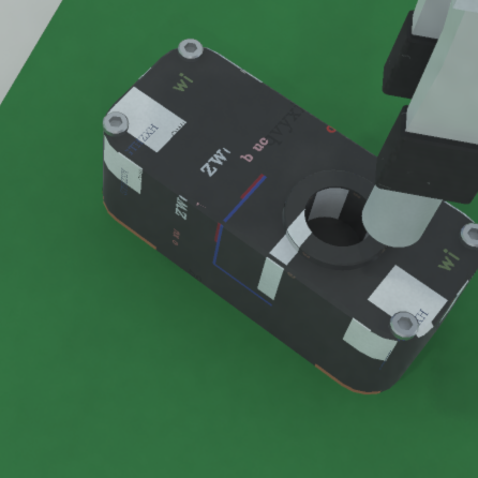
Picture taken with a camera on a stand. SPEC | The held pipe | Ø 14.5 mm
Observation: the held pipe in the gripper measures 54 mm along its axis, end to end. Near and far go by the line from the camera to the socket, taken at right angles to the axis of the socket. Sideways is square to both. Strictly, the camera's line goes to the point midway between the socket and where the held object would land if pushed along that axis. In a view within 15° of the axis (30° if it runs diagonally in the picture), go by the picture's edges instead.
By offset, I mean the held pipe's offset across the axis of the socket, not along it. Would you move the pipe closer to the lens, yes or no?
No
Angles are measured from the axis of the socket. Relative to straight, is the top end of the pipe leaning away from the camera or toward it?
It leans 6 degrees away from the camera.
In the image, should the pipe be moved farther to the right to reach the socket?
No
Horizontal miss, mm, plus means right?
12.1 mm
